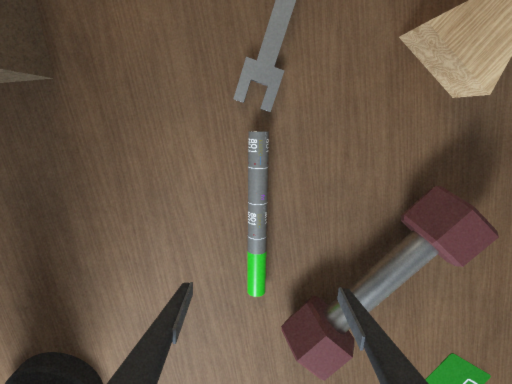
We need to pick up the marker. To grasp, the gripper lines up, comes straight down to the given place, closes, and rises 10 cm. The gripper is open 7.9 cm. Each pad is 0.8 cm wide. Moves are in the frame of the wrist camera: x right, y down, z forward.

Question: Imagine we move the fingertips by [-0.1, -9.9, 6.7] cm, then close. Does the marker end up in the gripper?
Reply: Yes

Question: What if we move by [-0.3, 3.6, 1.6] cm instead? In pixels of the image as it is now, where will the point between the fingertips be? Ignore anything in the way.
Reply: [260, 340]

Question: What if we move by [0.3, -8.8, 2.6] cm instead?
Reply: [269, 137]

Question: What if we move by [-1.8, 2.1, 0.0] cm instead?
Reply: [233, 329]

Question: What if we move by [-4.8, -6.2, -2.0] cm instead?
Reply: [165, 173]

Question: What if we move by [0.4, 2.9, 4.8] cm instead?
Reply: [268, 307]

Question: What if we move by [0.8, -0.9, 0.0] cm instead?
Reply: [280, 273]

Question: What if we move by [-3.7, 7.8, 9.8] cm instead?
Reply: [220, 341]

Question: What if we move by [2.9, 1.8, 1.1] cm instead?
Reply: [315, 315]
